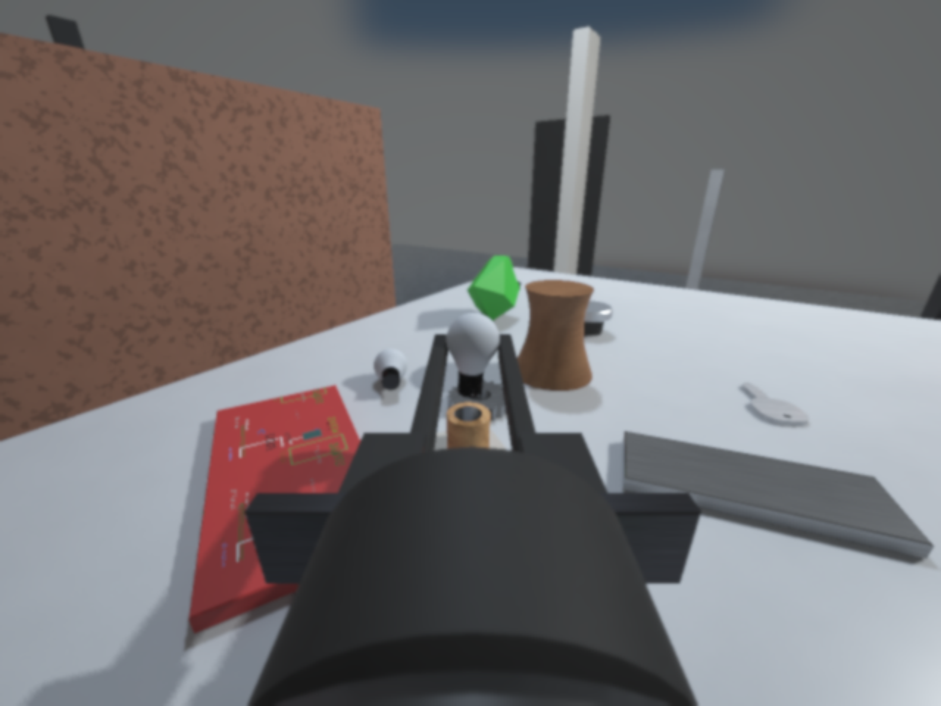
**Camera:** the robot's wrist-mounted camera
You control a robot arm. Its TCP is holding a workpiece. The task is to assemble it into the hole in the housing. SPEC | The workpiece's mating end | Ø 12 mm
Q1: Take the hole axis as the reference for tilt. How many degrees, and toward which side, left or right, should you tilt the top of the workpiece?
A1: 3 degrees, left

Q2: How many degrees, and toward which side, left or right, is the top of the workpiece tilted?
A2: 3 degrees, right

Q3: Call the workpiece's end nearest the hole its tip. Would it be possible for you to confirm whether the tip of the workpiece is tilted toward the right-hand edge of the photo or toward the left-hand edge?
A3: It is tilted toward the left-hand edge.
